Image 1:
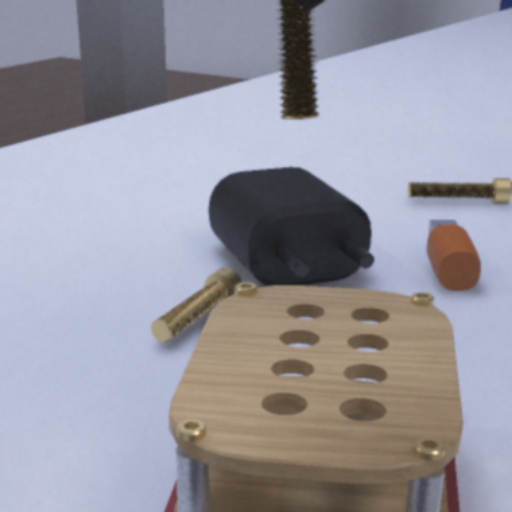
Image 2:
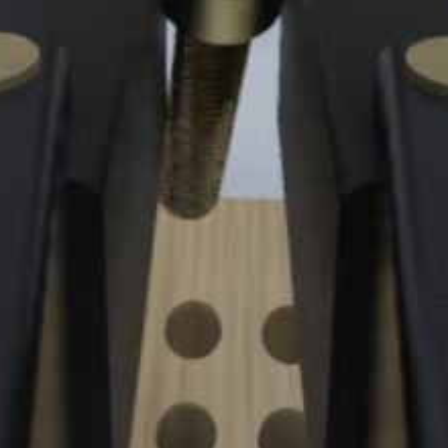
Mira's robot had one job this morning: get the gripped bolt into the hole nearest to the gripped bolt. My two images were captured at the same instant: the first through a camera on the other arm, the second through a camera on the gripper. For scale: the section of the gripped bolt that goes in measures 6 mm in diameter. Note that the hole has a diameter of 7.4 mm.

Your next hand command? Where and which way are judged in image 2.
Swing the gripped bolt's rear end 5.8° left and 3.9° towards the camera, pivoting on its leading end. Then guide it straight in.
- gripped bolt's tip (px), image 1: (299, 117)
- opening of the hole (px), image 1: (292, 368)
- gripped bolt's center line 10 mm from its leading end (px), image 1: (296, 46)
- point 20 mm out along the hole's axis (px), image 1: (295, 257)
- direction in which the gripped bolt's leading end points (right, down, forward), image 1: [0.07, 0.92, 0.38]
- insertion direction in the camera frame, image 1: [0.00, 0.88, 0.47]
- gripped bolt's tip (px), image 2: (188, 193)
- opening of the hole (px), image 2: (193, 329)
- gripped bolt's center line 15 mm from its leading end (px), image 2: (202, 106)
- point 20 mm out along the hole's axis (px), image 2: (190, 274)
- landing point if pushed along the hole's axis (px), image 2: (195, 329)
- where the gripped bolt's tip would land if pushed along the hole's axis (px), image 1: (292, 368)
